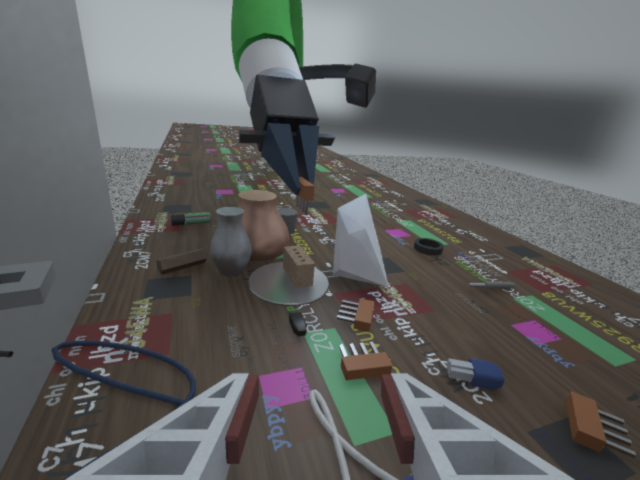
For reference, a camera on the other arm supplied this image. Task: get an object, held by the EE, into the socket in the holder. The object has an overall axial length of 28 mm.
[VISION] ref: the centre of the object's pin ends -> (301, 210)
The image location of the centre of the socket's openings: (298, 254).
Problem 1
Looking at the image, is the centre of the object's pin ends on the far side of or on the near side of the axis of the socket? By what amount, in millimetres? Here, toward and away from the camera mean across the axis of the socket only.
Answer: Hard to tell from this view: somewhere between 4 mm to the near side and 6 mm to the far side. A closer look or another angle would help.

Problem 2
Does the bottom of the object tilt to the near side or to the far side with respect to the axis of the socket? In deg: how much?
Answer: 0°
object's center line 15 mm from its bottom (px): (302, 195)
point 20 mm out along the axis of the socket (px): (299, 236)
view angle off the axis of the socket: 64°
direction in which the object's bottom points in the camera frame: [-0.09, 0.91, 0.39]
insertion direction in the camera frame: [-0.09, 0.91, 0.40]
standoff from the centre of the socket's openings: 46 mm
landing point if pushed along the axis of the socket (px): (298, 254)
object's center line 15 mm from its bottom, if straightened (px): (302, 195)
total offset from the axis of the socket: 0 mm
